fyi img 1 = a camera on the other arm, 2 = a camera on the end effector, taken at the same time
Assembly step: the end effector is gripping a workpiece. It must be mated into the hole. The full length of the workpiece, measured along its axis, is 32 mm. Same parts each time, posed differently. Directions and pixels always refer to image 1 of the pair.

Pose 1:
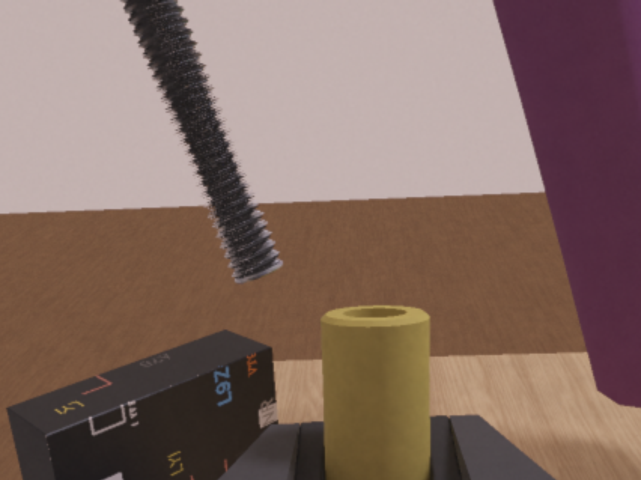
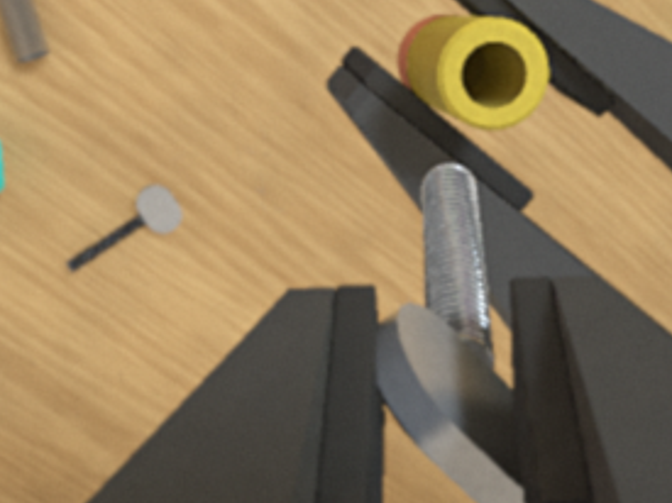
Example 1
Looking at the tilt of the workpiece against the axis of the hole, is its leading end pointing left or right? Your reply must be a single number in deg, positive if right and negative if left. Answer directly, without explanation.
18.7

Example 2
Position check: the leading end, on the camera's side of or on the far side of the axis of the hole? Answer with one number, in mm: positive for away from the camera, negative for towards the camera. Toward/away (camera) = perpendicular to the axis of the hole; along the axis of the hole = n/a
-1.5

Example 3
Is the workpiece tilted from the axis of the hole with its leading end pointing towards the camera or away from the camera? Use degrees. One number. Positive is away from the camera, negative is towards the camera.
4.7

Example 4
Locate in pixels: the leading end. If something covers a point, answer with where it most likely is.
x=259, y=274

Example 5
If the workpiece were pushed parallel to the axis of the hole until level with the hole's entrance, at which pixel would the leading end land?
x=261, y=319

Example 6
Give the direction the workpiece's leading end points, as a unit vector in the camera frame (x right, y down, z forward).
[0.35, 0.90, 0.27]

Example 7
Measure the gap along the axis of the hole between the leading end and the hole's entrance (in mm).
3.4

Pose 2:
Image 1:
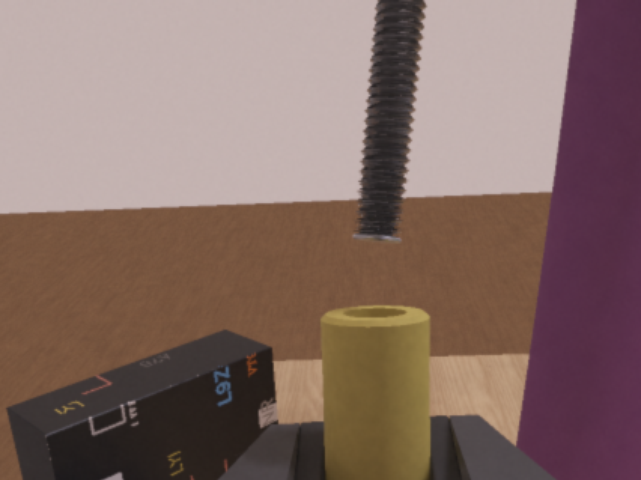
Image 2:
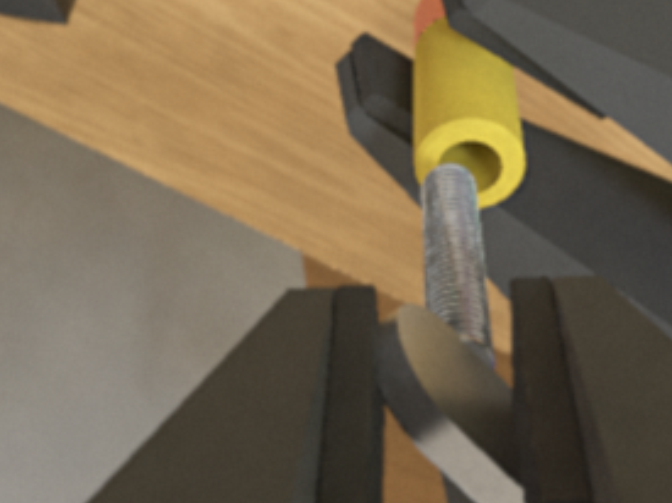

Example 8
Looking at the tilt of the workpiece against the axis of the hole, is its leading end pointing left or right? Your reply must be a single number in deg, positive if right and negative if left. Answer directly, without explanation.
-6.9

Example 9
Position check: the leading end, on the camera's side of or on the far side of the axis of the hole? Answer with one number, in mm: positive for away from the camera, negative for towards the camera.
2.6

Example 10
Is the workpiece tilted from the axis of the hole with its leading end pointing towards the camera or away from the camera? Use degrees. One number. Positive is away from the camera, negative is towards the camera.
-6.2

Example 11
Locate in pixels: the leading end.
x=376, y=241

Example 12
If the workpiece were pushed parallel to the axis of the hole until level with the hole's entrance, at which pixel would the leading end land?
x=378, y=307

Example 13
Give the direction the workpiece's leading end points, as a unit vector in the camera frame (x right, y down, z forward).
[-0.10, 0.99, 0.11]

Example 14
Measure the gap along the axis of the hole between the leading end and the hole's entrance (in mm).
5.3

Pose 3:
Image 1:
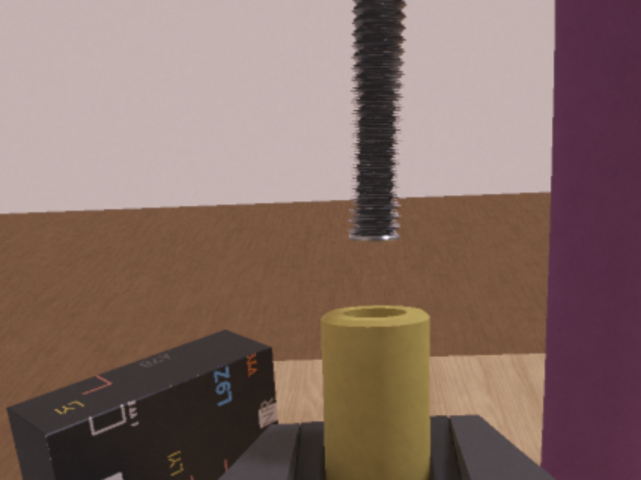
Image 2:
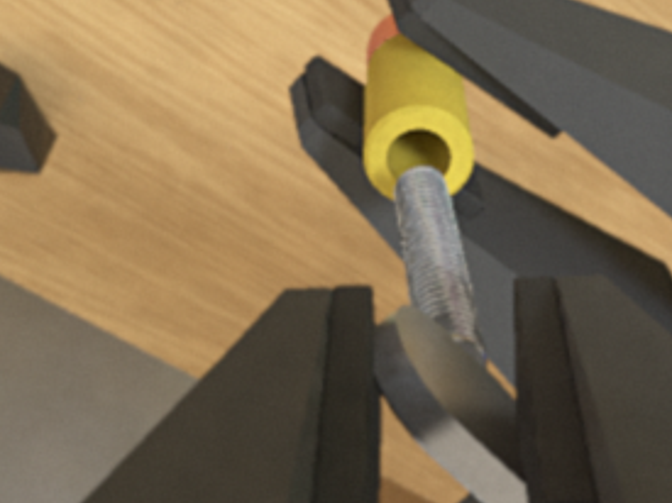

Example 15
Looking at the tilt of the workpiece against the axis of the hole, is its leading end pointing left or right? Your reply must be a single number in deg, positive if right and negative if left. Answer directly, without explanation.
-2.3

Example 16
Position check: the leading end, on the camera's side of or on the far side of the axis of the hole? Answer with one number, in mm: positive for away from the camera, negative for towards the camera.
0.0

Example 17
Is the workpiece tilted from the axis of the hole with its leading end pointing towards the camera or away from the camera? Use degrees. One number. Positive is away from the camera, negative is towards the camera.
2.1

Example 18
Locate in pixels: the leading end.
x=374, y=239

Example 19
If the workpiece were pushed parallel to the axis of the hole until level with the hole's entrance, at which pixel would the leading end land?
x=375, y=312

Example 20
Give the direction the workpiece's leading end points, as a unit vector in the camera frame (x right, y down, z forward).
[-0.01, 0.97, 0.24]

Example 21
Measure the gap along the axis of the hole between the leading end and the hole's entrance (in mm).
5.6

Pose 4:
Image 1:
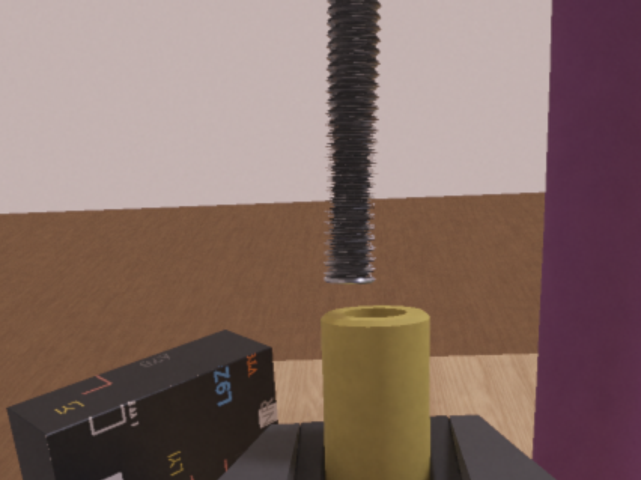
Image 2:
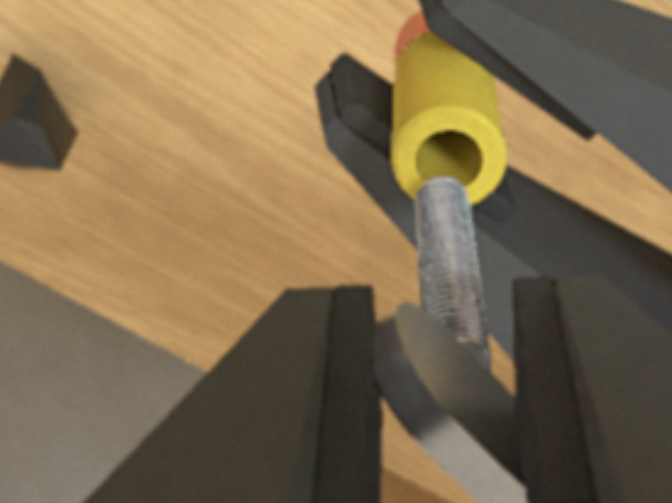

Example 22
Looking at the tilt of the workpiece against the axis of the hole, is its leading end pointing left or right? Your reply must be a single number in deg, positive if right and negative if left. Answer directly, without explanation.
-2.3

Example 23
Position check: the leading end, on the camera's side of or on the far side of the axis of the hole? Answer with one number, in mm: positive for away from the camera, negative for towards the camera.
-0.9

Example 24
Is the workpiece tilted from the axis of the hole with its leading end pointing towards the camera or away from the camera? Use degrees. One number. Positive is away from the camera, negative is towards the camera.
-0.9

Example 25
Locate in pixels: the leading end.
x=349, y=282

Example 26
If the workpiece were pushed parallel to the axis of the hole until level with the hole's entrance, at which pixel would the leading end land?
x=350, y=315

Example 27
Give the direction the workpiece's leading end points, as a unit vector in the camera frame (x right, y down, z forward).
[-0.01, 0.98, 0.19]

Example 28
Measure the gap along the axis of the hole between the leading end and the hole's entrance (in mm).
2.5

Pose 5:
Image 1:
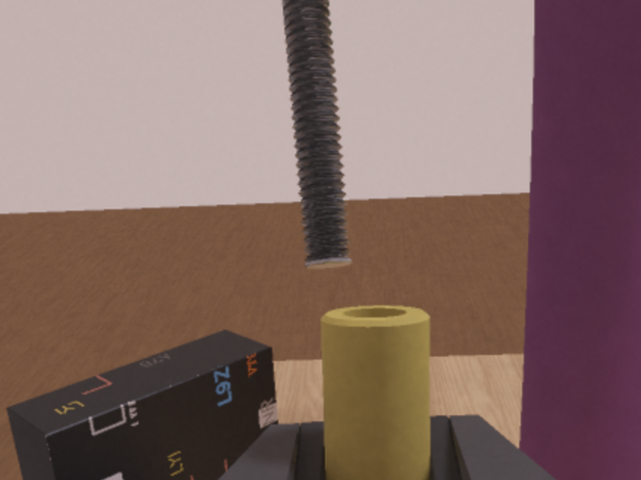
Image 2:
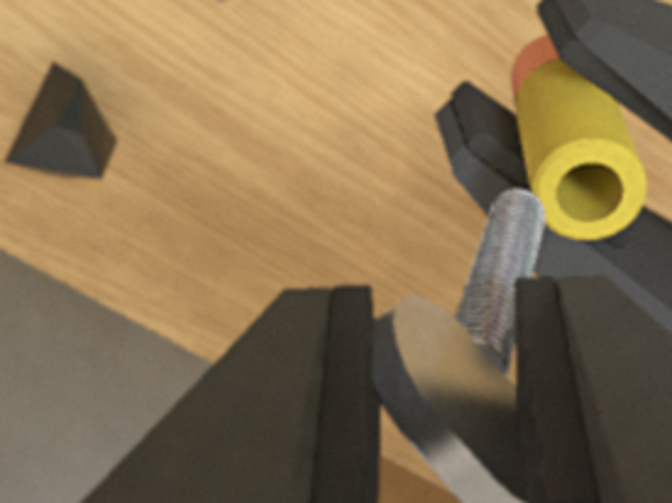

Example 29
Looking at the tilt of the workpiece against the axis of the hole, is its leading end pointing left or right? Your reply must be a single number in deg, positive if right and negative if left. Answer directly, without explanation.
3.6

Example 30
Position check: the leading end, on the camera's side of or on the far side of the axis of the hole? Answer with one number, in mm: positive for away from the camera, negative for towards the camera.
4.2

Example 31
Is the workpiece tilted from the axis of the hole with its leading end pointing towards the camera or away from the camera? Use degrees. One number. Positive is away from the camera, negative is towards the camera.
-11.0

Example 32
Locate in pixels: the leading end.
x=328, y=265

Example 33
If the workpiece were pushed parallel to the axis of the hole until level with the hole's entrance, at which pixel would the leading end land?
x=329, y=306

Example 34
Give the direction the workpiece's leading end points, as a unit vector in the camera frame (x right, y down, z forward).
[0.09, 1.00, 0.01]

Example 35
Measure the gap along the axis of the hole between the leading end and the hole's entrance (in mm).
3.3
